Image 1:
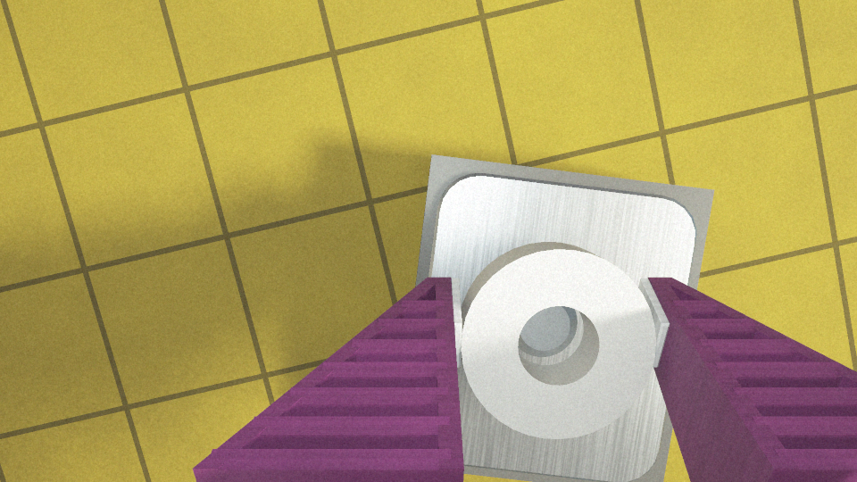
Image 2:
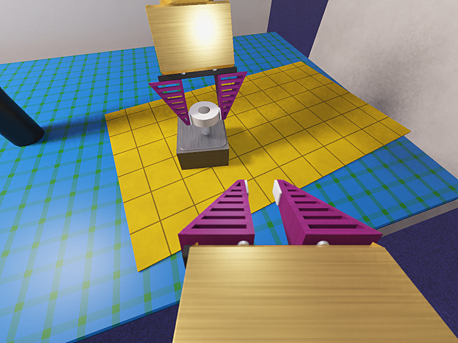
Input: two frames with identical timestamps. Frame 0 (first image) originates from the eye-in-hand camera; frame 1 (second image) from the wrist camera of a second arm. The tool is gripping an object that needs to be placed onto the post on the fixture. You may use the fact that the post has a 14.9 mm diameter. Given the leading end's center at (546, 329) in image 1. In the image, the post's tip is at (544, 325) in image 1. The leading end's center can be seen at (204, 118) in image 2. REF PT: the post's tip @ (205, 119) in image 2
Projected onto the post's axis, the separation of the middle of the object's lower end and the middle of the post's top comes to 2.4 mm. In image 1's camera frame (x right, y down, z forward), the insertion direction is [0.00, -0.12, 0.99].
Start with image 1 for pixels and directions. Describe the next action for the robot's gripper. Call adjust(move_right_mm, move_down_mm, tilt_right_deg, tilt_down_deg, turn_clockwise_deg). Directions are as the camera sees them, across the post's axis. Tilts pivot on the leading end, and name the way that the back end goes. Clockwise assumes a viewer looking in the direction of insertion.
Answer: adjust(0.0, -0.1, 0, 0, 0)
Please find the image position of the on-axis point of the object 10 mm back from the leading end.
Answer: (556, 342)
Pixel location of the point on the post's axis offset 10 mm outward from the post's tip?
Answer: (553, 338)
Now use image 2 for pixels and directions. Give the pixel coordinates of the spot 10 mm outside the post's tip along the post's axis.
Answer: (204, 113)
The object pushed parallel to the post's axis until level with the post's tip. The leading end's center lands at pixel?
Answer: (205, 119)
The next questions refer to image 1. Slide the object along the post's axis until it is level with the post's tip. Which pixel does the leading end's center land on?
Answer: (544, 326)
